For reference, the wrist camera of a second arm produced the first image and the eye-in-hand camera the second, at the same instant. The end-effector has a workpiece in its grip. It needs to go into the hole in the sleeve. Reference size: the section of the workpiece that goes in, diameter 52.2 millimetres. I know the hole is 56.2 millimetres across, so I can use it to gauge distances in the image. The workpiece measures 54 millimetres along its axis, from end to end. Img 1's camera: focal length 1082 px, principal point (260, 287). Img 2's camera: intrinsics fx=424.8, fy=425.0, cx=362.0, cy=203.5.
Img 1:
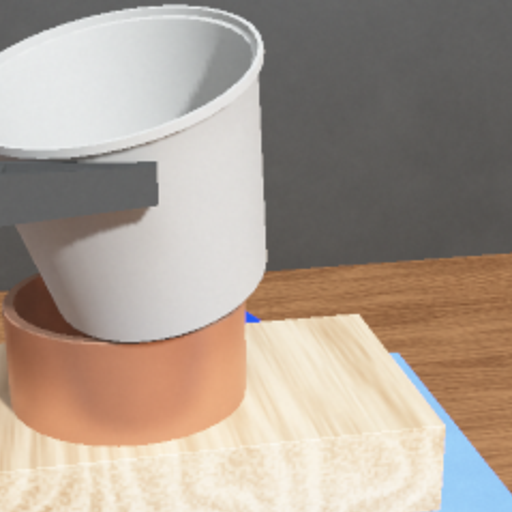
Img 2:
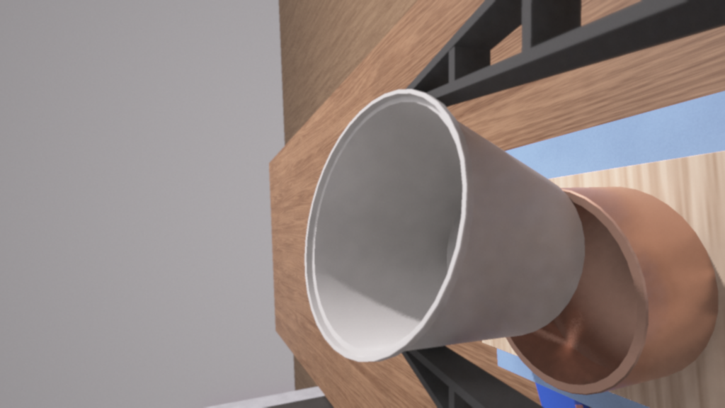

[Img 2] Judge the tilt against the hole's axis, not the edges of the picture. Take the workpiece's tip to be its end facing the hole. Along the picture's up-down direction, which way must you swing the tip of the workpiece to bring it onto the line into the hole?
Upward
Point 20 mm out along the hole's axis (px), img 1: (121, 219)
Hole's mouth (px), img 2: (549, 287)
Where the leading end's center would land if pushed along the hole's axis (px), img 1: (162, 308)
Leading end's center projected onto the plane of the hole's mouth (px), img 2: (528, 249)
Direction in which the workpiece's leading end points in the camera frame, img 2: [0.83, 0.21, 0.52]

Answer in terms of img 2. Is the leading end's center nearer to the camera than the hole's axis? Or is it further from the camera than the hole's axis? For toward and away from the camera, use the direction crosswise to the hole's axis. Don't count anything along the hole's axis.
Further

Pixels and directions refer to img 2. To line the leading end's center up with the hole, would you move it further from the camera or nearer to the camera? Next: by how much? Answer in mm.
Nearer, 6.4 mm
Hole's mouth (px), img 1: (125, 294)
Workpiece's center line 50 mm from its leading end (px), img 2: (378, 222)
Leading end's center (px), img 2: (505, 250)

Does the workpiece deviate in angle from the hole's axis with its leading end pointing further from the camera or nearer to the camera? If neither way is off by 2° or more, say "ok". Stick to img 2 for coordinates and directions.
Further
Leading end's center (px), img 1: (161, 273)
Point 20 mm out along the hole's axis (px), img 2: (496, 294)
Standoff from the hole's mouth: 9.3 mm
